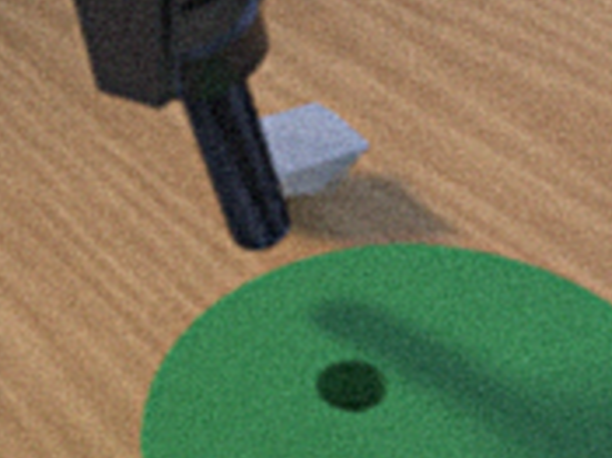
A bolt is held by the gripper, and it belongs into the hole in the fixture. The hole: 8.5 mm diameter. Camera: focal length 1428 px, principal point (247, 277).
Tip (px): (261, 229)
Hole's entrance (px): (351, 385)
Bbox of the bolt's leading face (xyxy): [230, 206, 291, 252]
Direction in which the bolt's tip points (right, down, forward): [0.23, 0.63, 0.74]
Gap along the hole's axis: 9.0 mm
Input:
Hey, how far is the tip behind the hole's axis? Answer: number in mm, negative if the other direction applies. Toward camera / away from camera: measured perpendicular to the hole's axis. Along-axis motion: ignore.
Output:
17.7
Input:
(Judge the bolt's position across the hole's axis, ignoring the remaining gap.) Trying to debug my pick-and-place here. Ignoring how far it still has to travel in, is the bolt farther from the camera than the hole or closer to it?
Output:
Farther
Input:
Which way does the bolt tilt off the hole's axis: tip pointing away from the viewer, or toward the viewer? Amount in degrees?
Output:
Away, 9°
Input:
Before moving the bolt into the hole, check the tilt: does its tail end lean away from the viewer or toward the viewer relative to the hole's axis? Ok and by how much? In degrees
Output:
Toward, 9°
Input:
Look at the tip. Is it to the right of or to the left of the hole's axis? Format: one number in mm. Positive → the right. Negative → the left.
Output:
-11.0
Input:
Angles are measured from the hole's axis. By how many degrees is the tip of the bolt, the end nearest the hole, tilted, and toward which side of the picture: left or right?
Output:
12° to the right
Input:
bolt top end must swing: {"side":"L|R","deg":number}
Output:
{"side":"R","deg":12}
